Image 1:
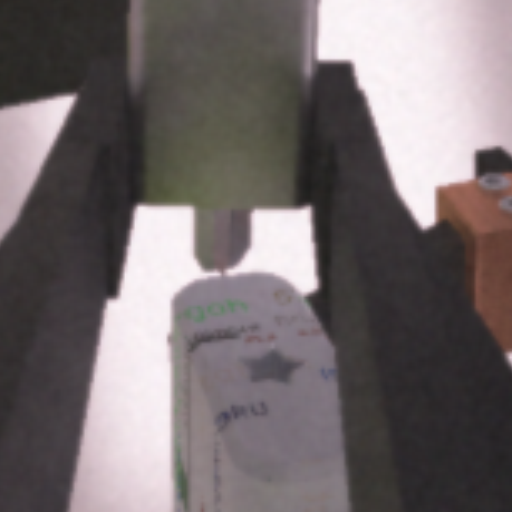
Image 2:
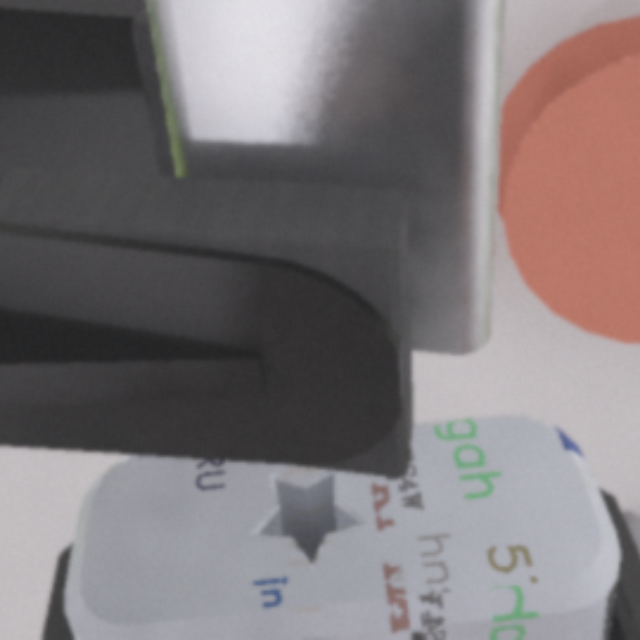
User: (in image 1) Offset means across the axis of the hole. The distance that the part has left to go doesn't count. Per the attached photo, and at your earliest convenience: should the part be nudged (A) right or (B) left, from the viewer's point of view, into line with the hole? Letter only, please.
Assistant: A

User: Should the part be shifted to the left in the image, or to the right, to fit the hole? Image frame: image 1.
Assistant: It should be shifted to the right.

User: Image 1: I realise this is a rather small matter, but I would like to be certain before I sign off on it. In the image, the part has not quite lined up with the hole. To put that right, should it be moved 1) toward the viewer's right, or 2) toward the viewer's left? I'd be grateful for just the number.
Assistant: 1

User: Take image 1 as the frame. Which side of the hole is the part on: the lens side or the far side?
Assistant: the far side

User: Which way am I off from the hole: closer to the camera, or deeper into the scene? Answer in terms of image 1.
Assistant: Deeper into the scene.

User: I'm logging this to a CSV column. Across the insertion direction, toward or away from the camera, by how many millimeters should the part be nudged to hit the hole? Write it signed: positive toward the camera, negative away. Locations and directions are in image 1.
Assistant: 4.4

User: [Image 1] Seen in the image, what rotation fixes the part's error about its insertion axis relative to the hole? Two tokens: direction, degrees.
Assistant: anticlockwise 15
